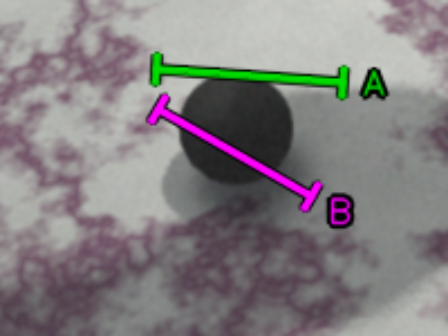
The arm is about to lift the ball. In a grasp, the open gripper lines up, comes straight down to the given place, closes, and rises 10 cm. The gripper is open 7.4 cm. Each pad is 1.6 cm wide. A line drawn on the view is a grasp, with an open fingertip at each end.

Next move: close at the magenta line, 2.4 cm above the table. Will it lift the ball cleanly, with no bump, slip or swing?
Yes.
